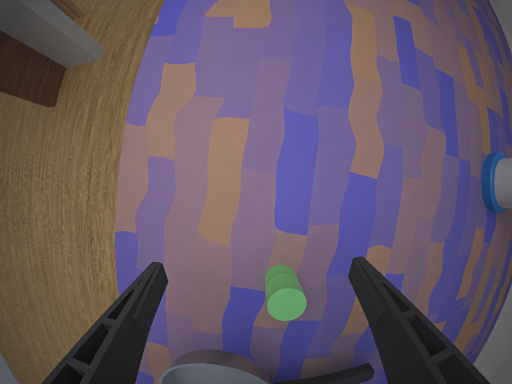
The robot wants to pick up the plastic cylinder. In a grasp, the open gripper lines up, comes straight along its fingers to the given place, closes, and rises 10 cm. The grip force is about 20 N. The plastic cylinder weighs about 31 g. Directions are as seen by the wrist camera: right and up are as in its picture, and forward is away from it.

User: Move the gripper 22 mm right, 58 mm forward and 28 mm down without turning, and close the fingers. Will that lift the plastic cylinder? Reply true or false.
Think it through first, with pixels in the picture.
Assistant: Open fingertips: [221, 281] and [343, 274]
Their height above the table: 29 mm
Way in: clear.
The fingers overlap it by 23 mm from their tips.
Width at the pads: 29 mm
Once gripped, the pads press on it head-on.
Weight: about 31 g
Center of mass: [283, 290]
The pads can hold that.
Answer: true
